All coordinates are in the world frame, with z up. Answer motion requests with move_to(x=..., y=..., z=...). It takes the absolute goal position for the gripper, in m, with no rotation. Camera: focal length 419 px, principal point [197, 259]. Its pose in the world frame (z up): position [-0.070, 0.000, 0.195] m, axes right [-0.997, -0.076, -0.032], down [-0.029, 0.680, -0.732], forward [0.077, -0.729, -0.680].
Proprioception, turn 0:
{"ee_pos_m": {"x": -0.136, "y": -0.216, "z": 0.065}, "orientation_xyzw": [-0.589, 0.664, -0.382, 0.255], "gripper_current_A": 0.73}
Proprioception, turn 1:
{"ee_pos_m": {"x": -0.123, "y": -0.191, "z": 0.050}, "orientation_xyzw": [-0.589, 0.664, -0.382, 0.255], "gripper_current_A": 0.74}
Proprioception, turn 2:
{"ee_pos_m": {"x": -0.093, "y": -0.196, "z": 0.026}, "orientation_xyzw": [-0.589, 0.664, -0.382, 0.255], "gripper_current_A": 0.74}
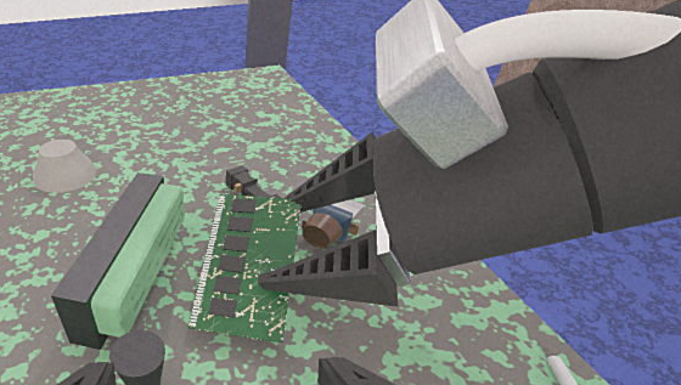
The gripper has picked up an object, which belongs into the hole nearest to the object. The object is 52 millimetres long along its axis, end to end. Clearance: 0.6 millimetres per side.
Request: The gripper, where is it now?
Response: {"x": -0.093, "y": -0.196, "z": 0.026}
